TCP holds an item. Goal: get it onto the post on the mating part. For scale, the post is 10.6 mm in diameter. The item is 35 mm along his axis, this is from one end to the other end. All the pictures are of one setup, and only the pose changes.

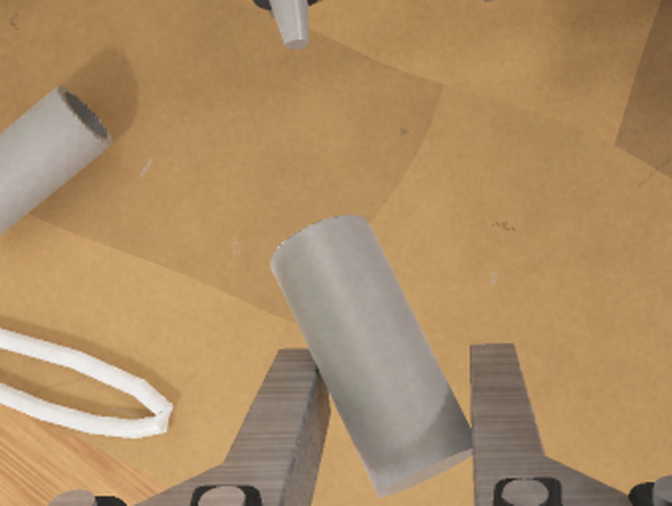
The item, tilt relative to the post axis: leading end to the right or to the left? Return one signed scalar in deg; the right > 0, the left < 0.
-14.4
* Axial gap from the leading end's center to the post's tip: 27.1 mm

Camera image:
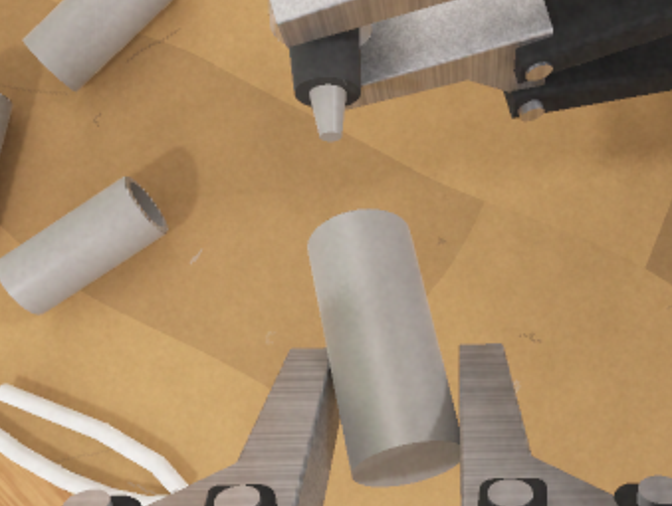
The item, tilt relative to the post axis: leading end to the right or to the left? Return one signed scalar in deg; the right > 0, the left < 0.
-6.9
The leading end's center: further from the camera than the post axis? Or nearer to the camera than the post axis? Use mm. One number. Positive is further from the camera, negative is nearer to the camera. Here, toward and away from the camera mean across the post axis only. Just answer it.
1.1
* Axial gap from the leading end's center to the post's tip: 15.2 mm

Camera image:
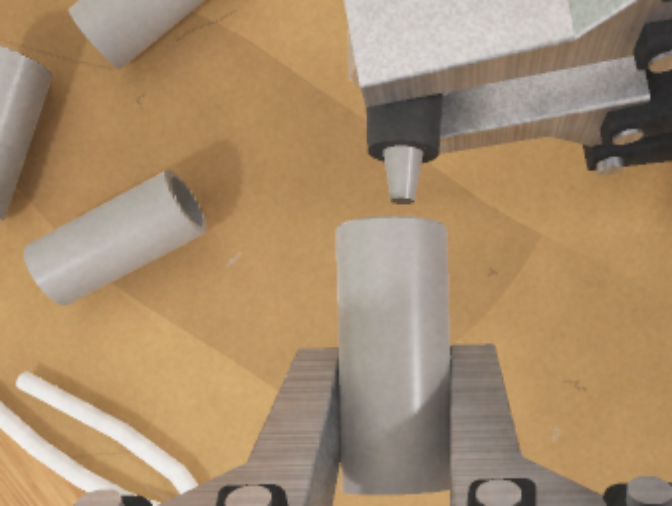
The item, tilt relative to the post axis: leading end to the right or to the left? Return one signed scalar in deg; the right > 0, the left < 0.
-2.5
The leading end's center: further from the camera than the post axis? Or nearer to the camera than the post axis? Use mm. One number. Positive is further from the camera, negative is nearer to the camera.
0.9
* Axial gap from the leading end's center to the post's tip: 3.4 mm

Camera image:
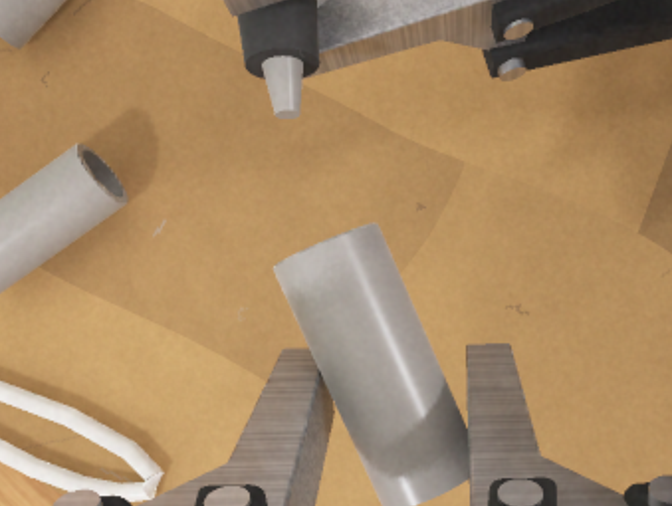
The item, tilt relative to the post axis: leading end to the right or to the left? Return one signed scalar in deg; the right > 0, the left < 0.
-18.7
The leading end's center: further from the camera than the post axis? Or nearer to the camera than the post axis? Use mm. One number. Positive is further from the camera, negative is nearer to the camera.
0.5
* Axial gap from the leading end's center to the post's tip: 17.1 mm

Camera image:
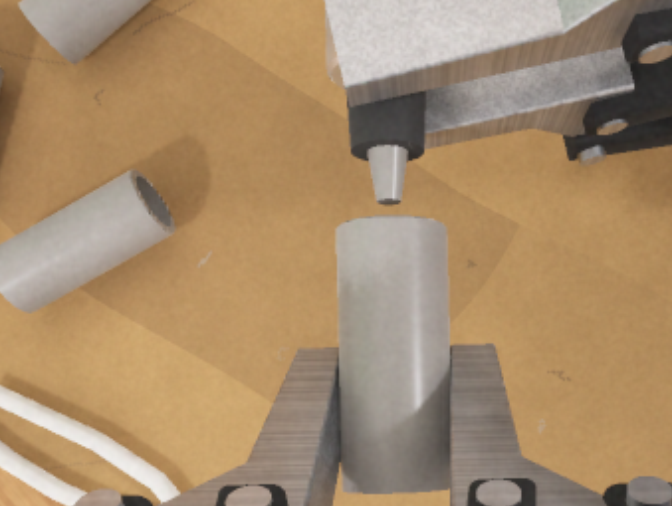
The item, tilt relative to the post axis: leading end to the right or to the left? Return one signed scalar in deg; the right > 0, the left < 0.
0.0
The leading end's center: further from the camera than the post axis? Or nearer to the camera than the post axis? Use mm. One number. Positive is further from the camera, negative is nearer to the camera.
4.0
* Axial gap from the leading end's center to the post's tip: 2.5 mm

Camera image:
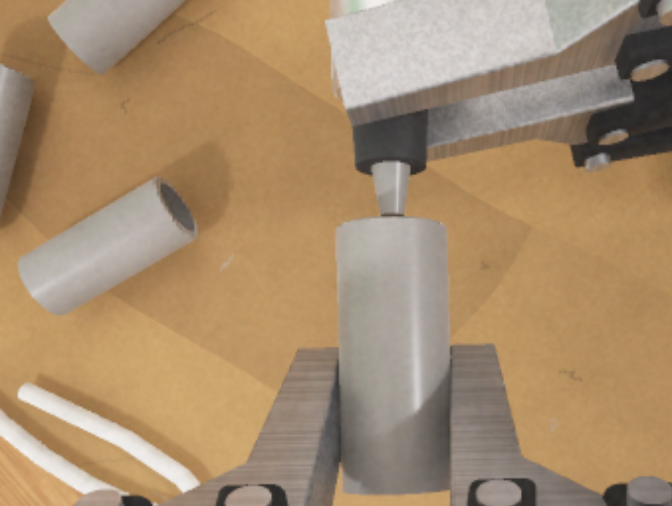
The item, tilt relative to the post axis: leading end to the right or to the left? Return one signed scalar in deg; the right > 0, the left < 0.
0.0
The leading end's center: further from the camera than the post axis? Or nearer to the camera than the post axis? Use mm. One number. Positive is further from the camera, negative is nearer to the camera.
-0.4
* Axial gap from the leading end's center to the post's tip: 1.7 mm

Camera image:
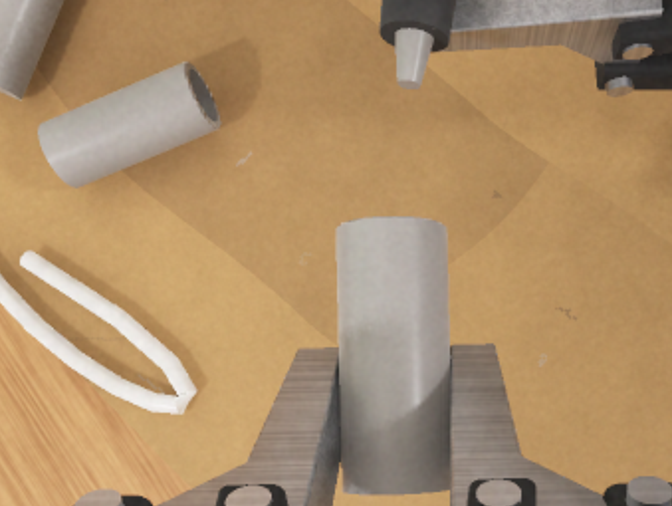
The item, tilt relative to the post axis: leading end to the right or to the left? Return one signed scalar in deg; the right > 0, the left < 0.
-8.1
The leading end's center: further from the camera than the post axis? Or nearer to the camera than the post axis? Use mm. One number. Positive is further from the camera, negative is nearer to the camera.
-1.5
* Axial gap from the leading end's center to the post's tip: 20.0 mm

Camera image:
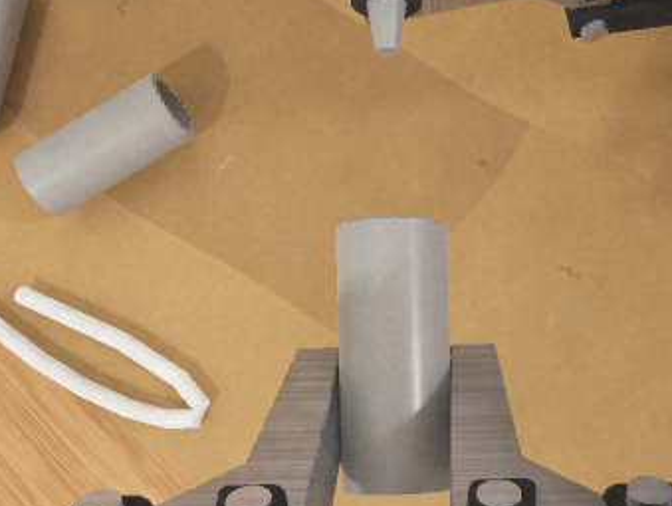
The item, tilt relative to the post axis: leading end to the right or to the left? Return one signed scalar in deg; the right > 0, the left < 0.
0.0
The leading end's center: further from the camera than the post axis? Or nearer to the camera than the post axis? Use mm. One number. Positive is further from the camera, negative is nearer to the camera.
0.0
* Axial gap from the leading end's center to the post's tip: 23.6 mm
